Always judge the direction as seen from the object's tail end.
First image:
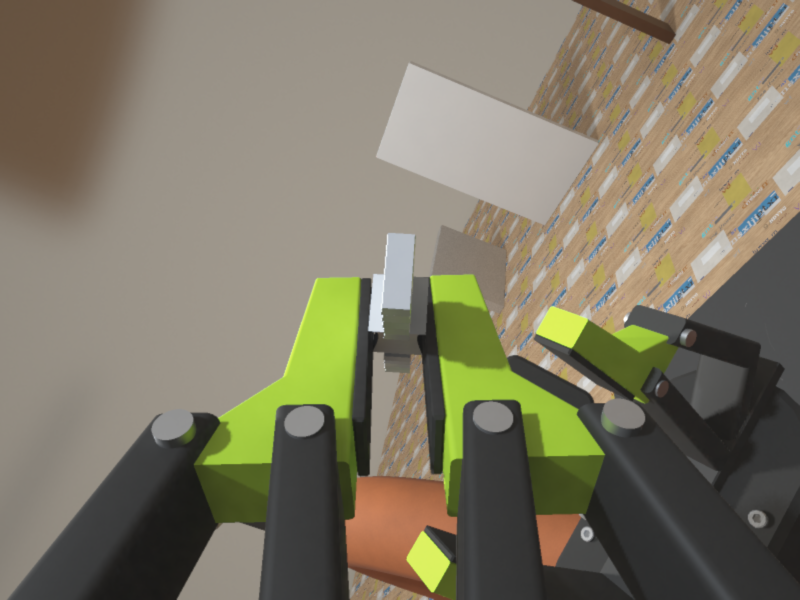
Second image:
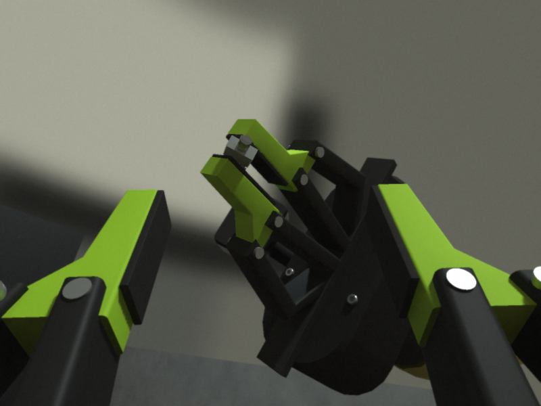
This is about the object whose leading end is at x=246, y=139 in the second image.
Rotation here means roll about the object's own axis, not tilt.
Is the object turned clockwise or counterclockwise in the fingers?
clockwise
